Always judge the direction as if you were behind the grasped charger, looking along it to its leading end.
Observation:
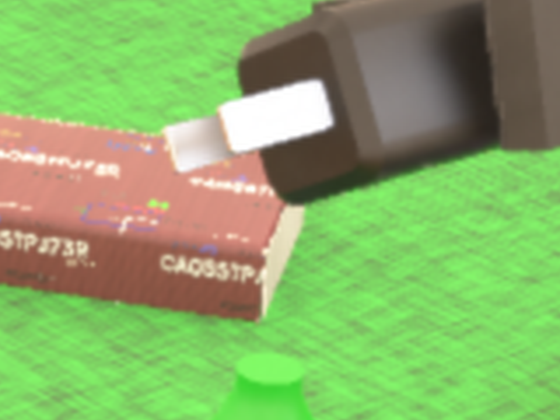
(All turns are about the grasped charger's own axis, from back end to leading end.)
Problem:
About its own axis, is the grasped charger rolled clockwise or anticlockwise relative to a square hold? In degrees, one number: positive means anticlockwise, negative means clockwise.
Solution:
-11

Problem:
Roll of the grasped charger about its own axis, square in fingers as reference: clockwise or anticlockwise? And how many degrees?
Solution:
11° clockwise

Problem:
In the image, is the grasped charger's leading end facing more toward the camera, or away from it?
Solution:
toward
